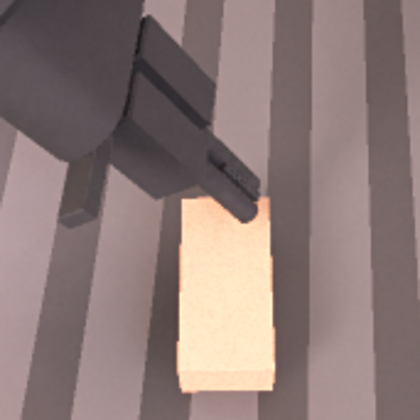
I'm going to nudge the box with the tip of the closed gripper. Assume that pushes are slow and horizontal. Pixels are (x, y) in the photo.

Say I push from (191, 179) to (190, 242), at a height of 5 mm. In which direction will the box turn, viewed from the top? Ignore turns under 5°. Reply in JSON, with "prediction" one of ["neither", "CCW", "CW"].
{"prediction": "CCW"}
